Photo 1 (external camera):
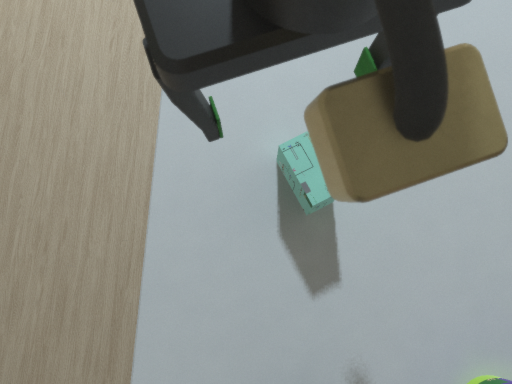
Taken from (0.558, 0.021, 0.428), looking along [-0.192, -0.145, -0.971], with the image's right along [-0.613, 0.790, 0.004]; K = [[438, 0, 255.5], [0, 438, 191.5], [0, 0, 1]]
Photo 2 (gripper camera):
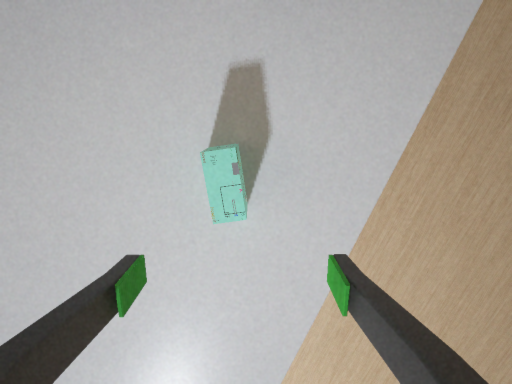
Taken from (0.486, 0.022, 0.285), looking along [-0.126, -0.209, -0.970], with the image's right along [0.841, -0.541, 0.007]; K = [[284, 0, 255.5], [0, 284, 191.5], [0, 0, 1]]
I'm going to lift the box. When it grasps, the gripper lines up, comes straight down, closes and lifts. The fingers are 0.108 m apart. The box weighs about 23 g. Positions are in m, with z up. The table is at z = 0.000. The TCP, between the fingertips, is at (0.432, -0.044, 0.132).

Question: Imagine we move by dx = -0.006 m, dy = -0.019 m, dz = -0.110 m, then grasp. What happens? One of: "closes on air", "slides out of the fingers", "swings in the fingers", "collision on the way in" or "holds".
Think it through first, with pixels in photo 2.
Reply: Open fingertips: (194, 229) and (303, 229)
Their height above the table: 0.022 m
Way in: clear.
Between the pads: nothing. They close 0.006 m to the side of it.
Answer: closes on air
